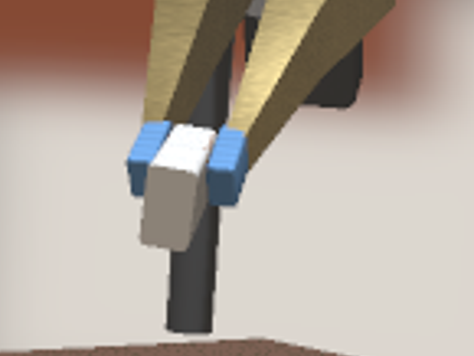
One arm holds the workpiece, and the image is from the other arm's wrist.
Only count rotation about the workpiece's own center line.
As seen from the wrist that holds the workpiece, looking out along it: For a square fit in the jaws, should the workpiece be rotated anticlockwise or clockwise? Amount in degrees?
Clockwise, 6°
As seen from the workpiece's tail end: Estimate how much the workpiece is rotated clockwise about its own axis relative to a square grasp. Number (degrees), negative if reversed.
-6
